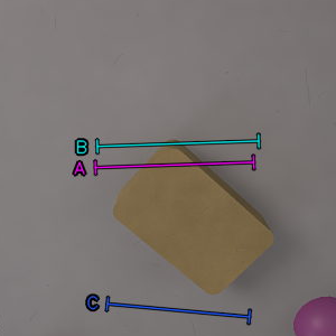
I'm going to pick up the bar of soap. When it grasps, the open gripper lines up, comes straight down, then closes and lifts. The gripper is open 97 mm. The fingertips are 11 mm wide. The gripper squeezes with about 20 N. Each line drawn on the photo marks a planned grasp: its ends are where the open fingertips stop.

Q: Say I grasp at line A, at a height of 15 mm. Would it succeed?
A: No.
